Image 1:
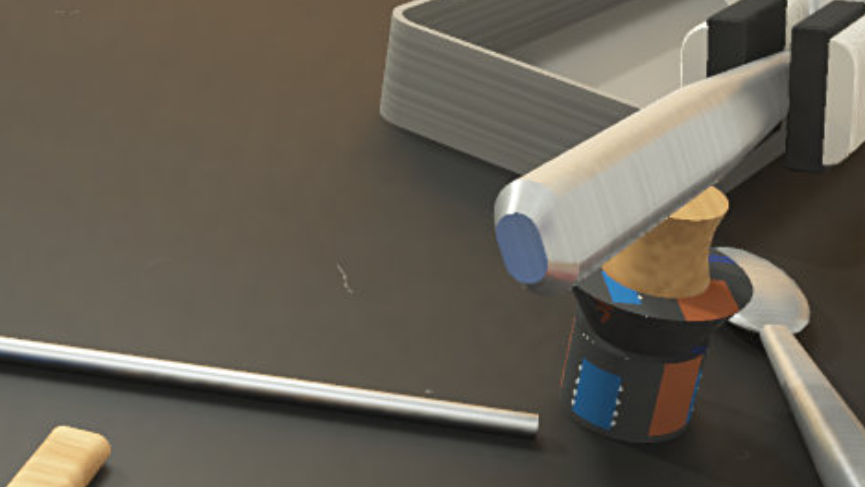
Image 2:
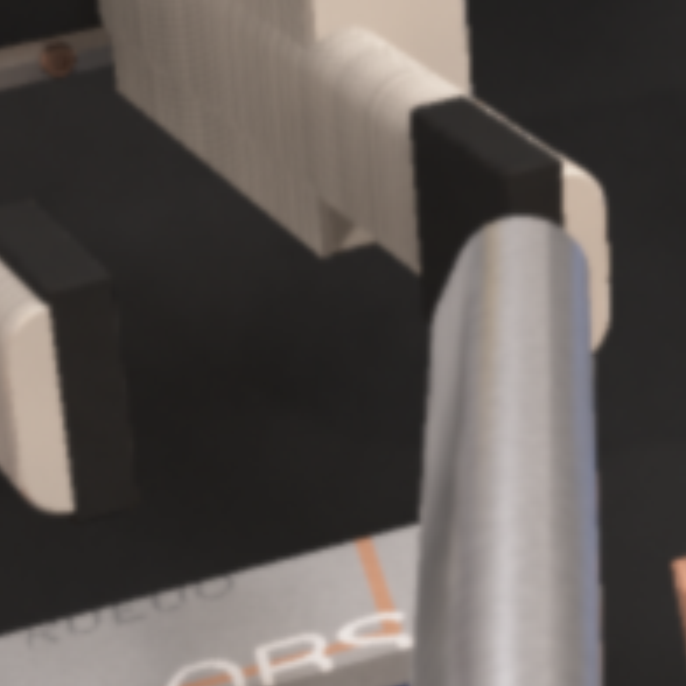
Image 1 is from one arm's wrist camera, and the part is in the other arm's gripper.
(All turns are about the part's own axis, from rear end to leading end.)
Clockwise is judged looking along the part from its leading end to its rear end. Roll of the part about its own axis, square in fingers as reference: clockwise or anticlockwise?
Anticlockwise
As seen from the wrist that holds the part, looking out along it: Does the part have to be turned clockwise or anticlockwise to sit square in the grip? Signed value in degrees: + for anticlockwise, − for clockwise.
20
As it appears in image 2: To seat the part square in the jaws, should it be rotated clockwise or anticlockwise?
Anticlockwise
